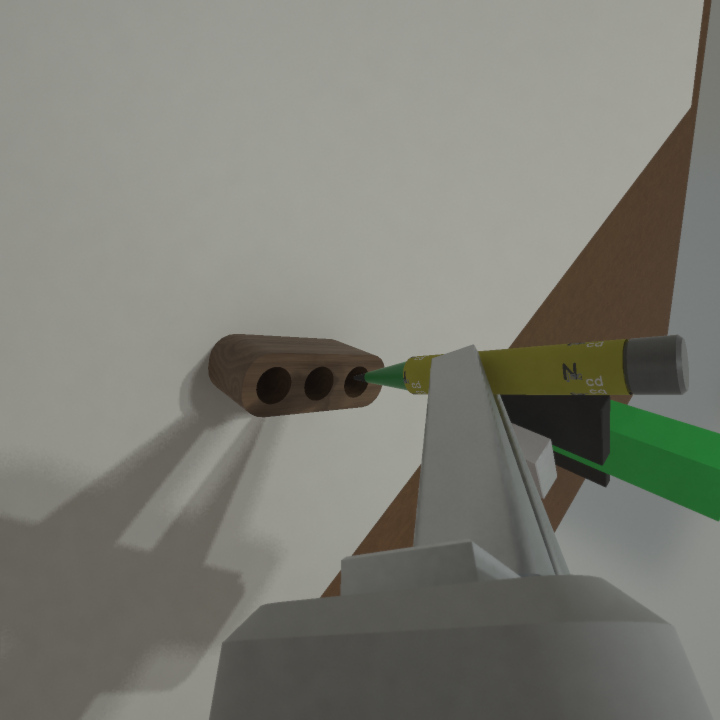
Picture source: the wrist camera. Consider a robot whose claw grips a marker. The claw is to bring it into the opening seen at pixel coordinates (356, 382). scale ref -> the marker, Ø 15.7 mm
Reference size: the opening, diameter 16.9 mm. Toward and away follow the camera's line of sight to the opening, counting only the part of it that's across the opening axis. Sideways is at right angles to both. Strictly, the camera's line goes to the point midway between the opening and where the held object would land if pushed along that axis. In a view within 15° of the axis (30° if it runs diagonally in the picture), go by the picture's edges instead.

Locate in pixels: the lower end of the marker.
(354, 377)
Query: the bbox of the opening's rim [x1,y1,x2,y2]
[344, 366, 369, 397]
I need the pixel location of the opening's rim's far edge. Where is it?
(366, 386)
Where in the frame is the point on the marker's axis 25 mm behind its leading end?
(394, 376)
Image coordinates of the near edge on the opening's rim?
(346, 377)
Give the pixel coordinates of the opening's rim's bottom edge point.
(349, 397)
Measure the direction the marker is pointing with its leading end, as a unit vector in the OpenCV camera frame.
[-0.71, 0.06, 0.70]
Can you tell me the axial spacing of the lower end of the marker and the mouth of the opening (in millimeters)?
9
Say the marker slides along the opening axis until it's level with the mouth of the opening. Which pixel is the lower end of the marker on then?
(343, 372)
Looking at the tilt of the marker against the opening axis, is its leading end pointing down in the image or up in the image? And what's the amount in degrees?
18.7 degrees down
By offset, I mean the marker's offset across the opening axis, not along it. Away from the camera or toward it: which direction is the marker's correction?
Away from the camera.
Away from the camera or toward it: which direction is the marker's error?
Toward the camera.
